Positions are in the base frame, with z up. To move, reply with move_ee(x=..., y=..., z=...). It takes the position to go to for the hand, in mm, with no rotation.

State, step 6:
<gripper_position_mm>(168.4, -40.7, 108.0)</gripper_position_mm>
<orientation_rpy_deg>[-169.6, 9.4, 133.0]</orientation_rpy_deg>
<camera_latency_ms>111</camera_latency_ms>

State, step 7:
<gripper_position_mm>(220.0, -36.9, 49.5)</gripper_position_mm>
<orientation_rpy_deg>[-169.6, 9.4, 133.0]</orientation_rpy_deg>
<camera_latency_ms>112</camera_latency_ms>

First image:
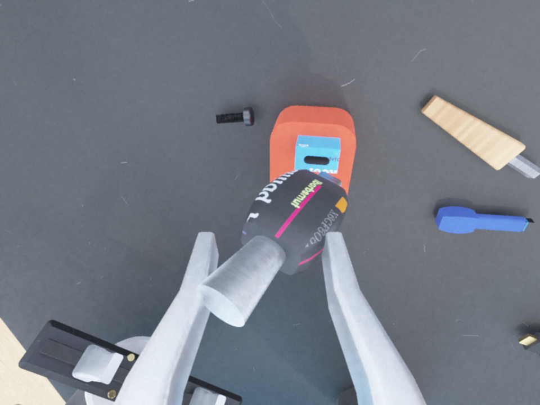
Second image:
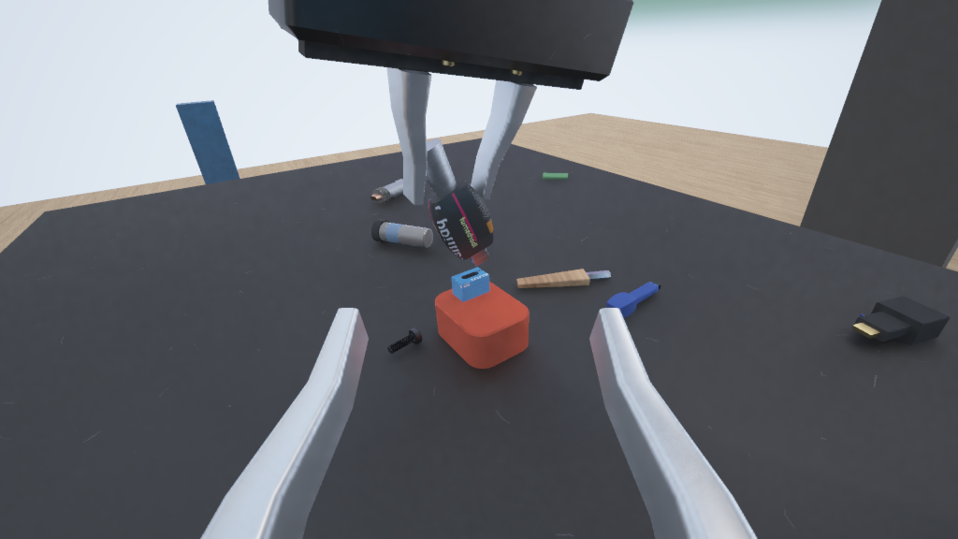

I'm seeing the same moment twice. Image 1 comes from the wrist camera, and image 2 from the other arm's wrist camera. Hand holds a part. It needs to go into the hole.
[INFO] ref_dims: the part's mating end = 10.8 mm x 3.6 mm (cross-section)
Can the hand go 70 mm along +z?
move_ee(x=220.0, y=-36.9, z=119.5)

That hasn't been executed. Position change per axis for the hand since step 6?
(51.6, 3.8, -58.5)

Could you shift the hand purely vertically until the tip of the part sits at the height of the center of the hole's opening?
move_ee(x=220.0, y=-36.9, z=40.8)
